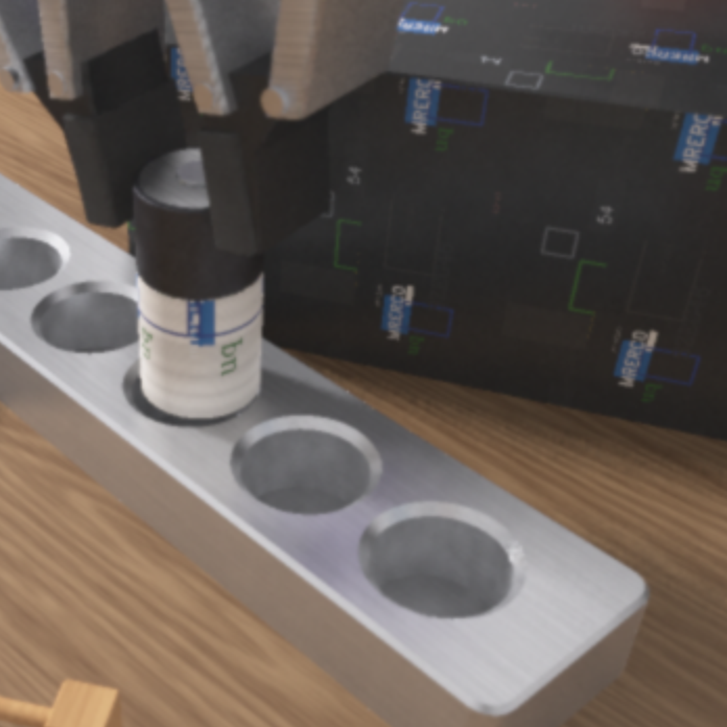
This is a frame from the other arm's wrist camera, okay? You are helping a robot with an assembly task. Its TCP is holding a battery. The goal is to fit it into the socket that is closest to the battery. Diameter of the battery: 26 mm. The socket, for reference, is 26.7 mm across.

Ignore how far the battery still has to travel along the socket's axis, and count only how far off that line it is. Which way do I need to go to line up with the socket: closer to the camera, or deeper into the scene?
Deeper into the scene.

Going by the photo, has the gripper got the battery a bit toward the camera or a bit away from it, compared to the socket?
A bit toward the camera, 1 mm.

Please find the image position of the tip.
(200, 382)

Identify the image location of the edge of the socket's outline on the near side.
(191, 421)

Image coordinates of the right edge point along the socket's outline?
(251, 382)

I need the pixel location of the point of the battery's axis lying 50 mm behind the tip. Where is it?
(199, 177)

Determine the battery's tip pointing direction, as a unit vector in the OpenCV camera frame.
[0.05, 0.74, 0.67]

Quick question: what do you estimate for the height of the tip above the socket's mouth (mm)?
1 mm
